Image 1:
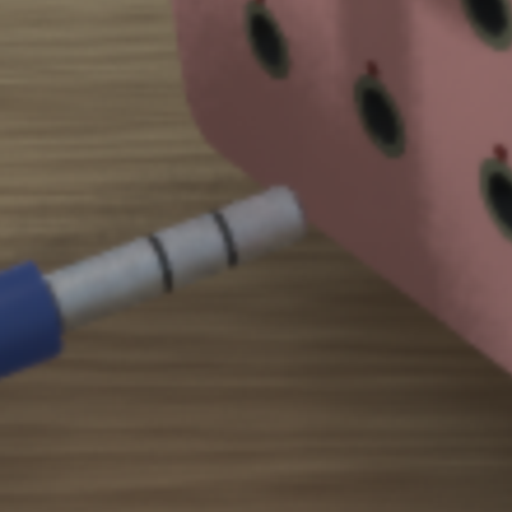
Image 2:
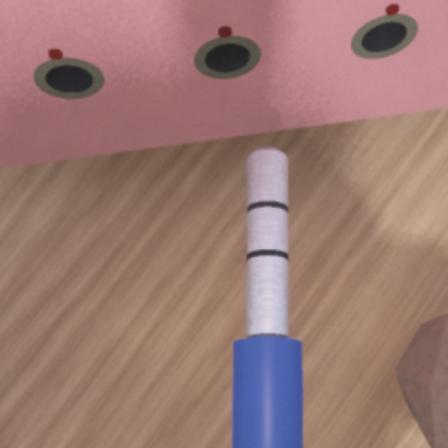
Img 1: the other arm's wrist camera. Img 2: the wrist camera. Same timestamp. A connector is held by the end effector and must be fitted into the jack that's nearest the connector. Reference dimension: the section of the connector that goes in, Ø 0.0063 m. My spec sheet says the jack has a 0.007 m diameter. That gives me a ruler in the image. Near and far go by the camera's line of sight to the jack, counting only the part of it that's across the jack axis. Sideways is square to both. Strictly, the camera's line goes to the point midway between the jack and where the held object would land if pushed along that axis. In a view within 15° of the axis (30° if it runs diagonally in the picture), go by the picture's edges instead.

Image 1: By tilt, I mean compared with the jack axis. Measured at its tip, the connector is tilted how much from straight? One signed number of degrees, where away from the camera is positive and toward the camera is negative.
-6°
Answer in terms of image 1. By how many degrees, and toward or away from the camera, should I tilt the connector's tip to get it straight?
6 degrees, away from the camera.
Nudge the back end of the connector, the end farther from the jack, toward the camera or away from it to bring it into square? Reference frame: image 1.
Toward the camera
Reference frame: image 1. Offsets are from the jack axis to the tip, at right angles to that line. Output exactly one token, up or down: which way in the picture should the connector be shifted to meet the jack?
up
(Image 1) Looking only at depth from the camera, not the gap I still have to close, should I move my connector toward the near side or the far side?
Toward the far side.
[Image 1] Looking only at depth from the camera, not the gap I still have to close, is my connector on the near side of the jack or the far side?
It's on the near side.
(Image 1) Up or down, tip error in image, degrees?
Down 5°
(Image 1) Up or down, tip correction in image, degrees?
Up 5°
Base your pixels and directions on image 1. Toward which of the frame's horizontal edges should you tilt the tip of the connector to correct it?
Toward the top edge
